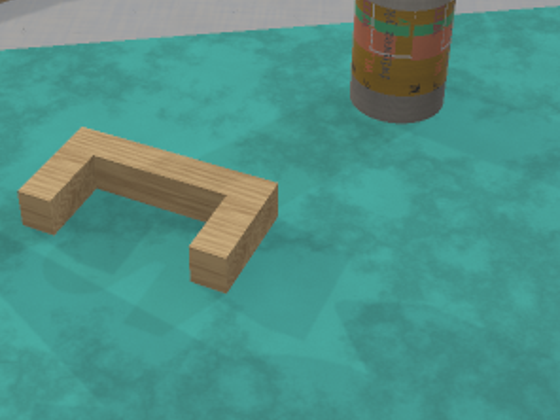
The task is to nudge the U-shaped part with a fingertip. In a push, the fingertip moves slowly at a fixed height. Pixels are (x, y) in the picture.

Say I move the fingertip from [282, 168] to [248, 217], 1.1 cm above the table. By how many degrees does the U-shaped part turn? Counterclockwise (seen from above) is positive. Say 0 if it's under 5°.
-18
